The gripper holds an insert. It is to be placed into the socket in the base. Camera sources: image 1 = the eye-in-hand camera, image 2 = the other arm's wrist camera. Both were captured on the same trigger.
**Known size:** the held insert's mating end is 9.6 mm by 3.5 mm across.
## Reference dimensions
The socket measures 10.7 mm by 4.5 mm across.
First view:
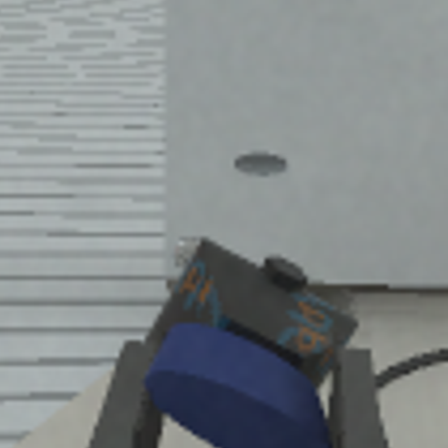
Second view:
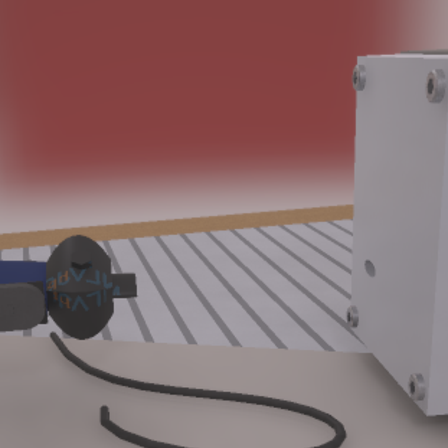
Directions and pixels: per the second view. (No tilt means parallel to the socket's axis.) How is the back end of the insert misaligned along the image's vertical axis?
Tilted up
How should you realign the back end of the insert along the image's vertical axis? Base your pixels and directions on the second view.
Tilt it down
